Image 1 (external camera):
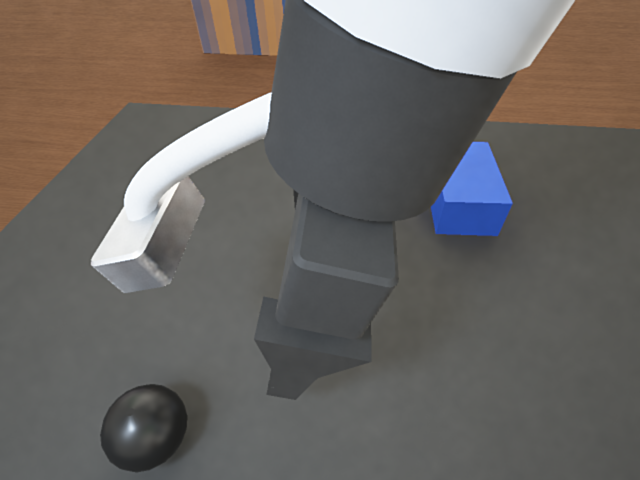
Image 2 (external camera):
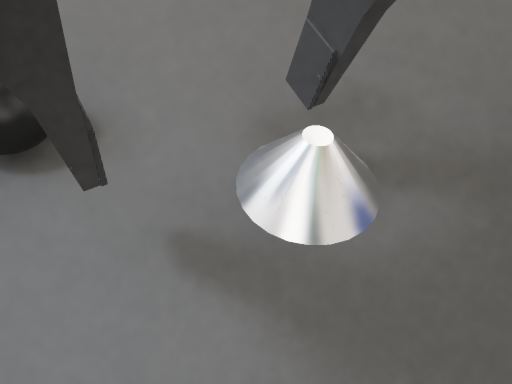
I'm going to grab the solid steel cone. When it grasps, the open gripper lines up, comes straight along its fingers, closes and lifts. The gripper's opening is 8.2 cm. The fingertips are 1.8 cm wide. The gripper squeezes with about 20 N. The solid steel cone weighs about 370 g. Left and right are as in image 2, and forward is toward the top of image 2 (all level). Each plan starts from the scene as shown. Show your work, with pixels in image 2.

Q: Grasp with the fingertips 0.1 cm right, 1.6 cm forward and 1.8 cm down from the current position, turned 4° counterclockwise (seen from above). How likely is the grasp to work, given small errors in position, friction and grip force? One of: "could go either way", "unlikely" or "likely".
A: Open fingertips: [126, 171] and [288, 102]
Their height above the table: 2.7 cm
Way in: clear.
Between the pads: nothing. They close 0.7 cm to the side of it.
Answer: unlikely

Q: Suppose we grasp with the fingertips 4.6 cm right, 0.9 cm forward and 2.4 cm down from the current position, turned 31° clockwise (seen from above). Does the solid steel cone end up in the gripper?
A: Open fingertips: [221, 158] and [408, 161]
Their height above the table: 2.0 cm
Way in: clear.
The fingers overlap it by 1.1 cm from their tips.
They meet a corner or a slope.
That's too steep for friction to hold.
Answer: No.
